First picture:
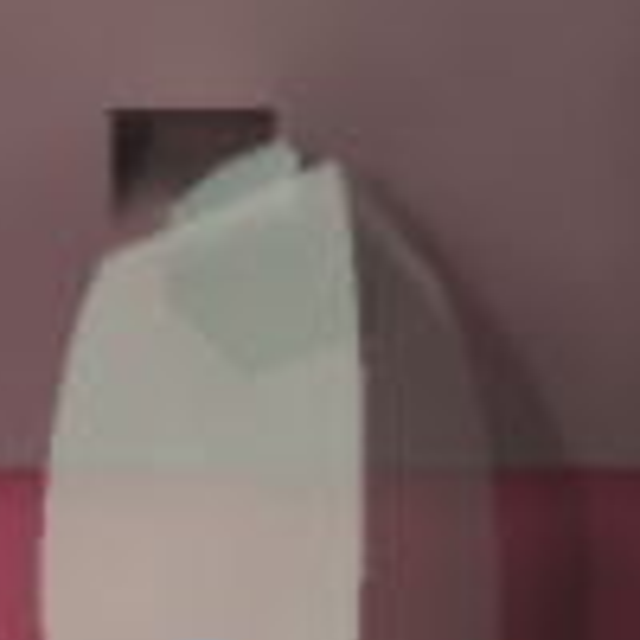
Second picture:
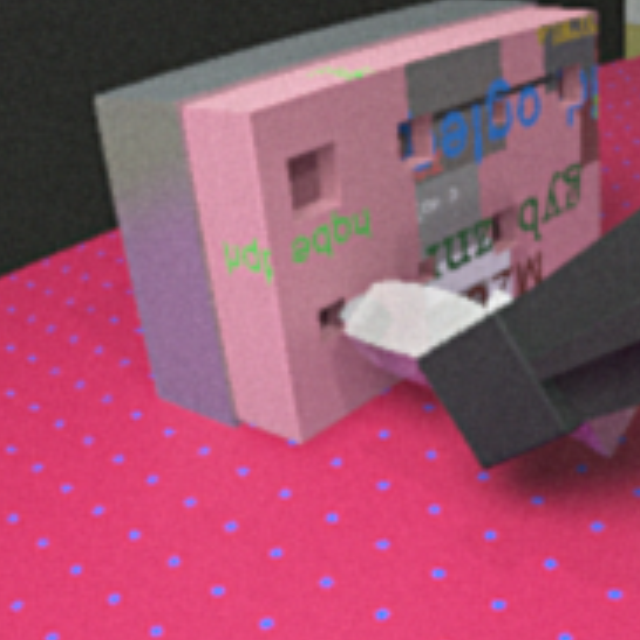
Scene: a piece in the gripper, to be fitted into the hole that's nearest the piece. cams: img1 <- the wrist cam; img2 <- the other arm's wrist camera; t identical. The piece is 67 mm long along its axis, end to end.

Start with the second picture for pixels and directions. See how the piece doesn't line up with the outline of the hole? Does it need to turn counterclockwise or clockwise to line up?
clockwise
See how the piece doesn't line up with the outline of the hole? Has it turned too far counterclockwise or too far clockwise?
counterclockwise
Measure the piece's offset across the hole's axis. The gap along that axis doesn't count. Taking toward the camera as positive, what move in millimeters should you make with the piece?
3 mm
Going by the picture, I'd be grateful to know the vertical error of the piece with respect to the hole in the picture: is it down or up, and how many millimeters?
Up, 2 mm
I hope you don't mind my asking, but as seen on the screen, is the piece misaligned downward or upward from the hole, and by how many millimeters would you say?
Upward, 2 mm
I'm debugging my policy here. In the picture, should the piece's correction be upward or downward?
Downward
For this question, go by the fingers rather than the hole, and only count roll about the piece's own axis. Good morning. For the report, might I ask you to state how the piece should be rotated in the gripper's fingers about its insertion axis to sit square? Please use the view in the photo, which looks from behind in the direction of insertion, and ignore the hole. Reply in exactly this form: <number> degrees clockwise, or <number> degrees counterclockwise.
32 degrees clockwise
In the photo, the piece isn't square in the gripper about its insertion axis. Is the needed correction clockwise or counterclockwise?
Clockwise
